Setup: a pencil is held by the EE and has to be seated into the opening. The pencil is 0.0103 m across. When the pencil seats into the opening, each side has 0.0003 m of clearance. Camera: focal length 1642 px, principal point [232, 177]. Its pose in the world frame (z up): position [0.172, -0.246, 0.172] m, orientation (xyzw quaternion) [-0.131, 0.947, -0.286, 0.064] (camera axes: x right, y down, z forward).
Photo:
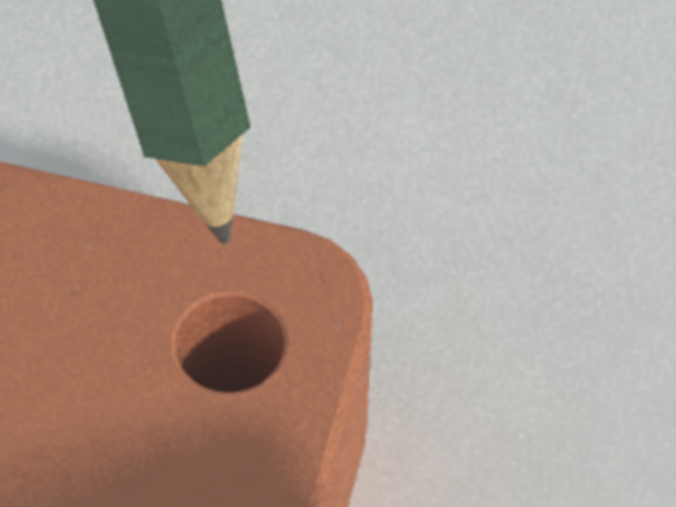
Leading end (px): [224, 239]
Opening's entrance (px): [229, 341]
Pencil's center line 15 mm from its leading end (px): [196, 139]
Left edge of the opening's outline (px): [175, 347]
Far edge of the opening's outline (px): [225, 294]
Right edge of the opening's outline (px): [284, 336]
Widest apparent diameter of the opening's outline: 109 px
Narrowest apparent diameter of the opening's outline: 96 px
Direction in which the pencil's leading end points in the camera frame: [0.15, 0.58, 0.80]
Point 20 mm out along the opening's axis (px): [218, 234]
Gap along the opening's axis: 18.1 mm
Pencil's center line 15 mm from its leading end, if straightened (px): [215, 143]
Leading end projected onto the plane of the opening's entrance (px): [233, 336]
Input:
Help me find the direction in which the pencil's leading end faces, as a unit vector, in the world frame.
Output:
[-0.11, 0.00, -0.99]
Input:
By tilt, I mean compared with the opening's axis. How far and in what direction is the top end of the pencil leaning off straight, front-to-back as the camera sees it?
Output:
2° away from the camera
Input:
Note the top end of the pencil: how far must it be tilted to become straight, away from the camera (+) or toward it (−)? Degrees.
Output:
-2°
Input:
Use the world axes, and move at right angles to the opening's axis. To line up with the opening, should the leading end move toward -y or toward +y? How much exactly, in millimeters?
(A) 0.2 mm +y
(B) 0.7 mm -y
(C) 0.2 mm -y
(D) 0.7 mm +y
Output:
D
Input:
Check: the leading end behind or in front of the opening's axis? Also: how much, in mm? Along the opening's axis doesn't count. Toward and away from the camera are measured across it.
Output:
0.5 mm behind
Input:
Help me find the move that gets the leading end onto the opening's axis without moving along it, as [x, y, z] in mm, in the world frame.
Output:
[0.2, 0.7, 0.0]
